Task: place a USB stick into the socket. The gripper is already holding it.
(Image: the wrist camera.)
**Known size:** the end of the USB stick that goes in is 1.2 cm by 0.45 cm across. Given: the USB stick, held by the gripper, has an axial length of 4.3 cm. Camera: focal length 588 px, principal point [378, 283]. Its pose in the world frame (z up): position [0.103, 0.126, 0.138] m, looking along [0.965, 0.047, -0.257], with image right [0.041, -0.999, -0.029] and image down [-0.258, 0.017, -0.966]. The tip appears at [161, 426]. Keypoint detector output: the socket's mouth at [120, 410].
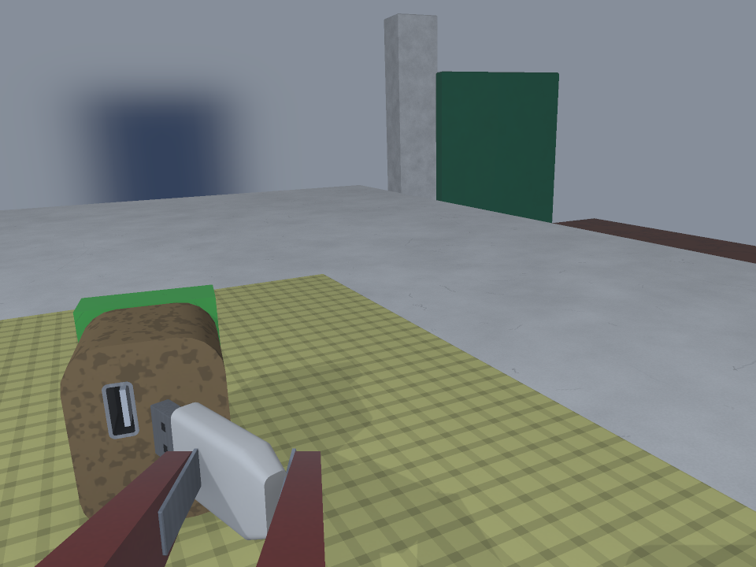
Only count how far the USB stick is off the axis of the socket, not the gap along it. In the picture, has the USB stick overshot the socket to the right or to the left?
It has overshot to the right.

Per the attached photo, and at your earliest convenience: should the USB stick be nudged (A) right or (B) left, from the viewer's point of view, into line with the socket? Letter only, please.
B

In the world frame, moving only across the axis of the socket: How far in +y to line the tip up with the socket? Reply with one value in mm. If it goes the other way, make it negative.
9.0

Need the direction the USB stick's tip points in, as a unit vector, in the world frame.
[0.66, 0.75, 0.00]

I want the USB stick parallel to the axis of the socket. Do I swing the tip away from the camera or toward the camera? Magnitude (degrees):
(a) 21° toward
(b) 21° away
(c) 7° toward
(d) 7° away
c

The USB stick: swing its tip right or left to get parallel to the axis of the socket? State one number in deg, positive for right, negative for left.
27

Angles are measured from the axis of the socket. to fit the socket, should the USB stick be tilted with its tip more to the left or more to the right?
right

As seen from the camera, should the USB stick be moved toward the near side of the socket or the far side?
far

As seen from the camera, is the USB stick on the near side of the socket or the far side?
near

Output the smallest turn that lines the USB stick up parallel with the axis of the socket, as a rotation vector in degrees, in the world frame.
[0, 0, -28]

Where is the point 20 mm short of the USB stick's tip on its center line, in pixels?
[208, 457]

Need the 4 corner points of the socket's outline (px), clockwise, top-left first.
[105, 388], [128, 384], [135, 432], [113, 435]

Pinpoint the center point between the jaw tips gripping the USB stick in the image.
[246, 467]

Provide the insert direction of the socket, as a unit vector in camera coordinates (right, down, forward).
[-0.31, -0.24, 0.92]

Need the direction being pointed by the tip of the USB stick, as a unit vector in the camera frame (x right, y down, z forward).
[-0.72, -0.16, 0.67]

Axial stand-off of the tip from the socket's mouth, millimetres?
11.8 mm

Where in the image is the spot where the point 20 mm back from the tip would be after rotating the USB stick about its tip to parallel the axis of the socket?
[159, 473]

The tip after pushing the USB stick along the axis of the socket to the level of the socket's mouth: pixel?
[163, 404]
